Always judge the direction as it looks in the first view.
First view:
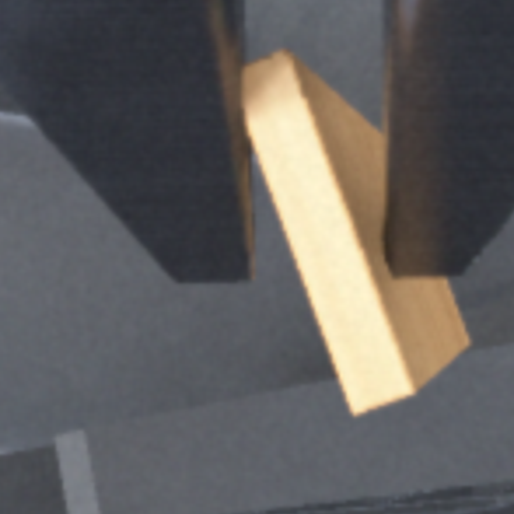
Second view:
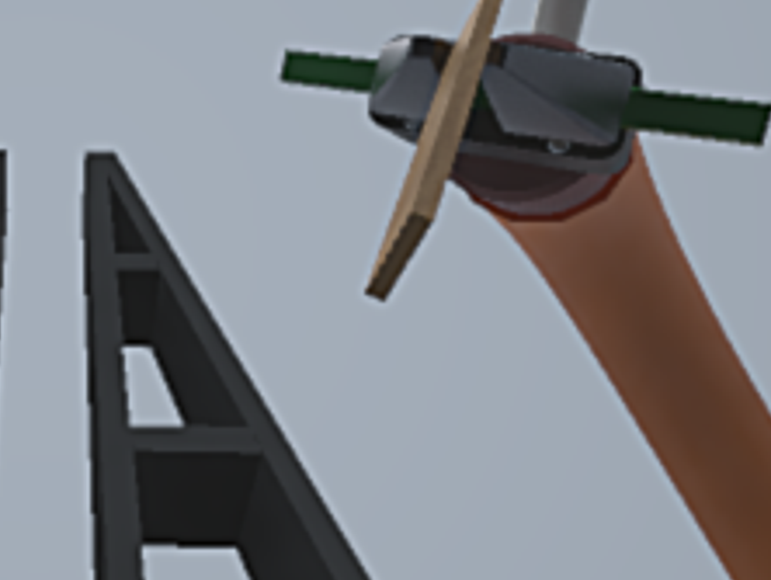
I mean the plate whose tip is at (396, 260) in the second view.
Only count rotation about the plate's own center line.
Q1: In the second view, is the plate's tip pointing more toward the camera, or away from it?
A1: toward
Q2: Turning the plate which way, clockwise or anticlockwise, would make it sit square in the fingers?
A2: clockwise
